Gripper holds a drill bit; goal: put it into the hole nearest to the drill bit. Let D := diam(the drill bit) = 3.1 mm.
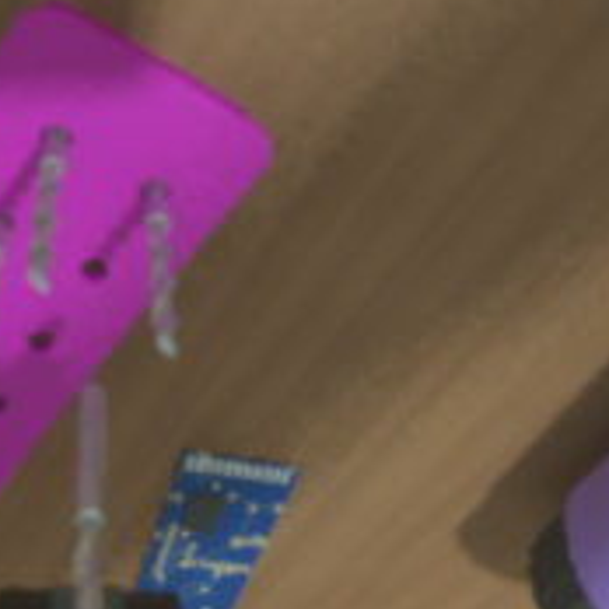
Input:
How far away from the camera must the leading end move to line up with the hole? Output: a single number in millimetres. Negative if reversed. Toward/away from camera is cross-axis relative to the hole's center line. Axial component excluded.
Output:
0.3
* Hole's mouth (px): (94, 269)
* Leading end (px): (92, 391)
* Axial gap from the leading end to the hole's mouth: 28.9 mm
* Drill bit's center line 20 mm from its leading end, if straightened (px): (89, 509)
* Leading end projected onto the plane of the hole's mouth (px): (95, 268)
